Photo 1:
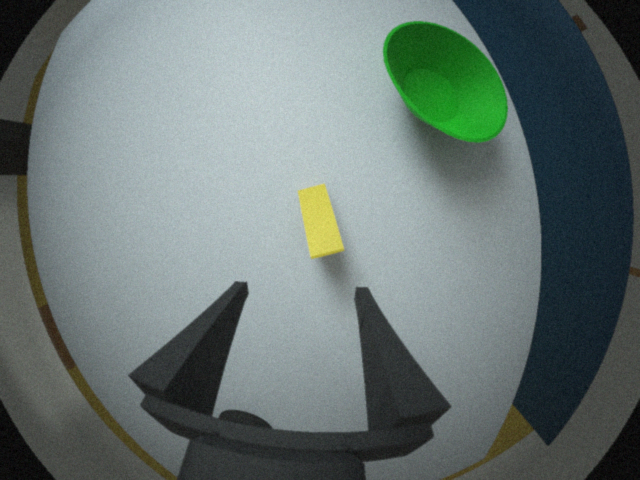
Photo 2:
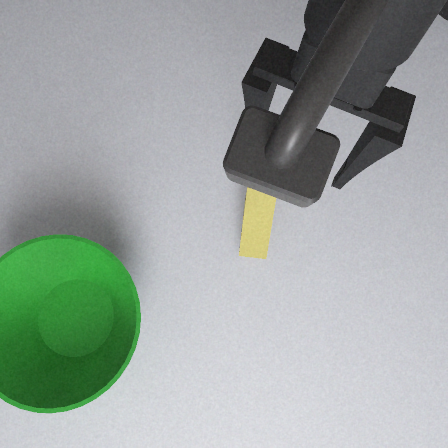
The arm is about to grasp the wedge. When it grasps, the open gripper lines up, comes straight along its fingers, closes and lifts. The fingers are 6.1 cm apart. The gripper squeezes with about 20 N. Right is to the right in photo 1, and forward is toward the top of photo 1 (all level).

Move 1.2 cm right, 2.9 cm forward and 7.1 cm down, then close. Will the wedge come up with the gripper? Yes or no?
Yes

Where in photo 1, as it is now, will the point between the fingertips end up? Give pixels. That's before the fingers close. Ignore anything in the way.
(321, 227)

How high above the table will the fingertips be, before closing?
1.8 cm
